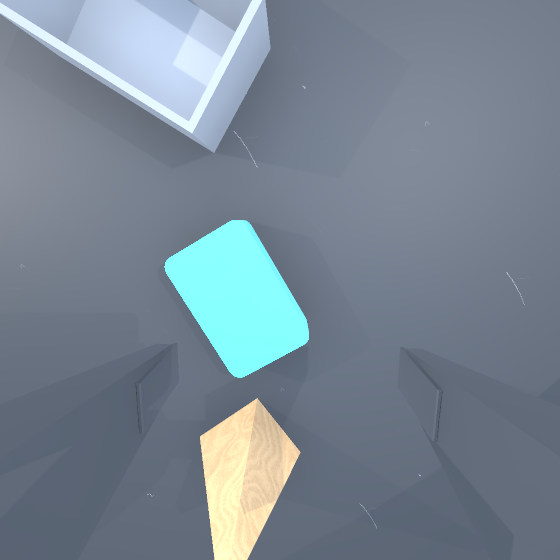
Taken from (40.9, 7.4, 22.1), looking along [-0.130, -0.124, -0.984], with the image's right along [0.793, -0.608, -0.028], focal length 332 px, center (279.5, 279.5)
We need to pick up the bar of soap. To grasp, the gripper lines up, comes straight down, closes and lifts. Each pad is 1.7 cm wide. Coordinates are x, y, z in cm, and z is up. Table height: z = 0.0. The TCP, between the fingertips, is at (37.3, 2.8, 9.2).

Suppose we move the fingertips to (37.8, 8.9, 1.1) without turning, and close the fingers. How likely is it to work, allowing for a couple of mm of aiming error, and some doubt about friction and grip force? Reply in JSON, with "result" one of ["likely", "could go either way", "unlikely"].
{"result": "unlikely"}

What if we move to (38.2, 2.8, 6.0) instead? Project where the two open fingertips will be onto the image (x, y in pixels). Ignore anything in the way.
(212, 326) and (393, 329)

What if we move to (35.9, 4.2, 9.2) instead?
(131, 354) and (350, 358)

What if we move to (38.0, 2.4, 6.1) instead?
(213, 333) and (393, 336)

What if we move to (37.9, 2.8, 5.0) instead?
(212, 323) and (382, 326)
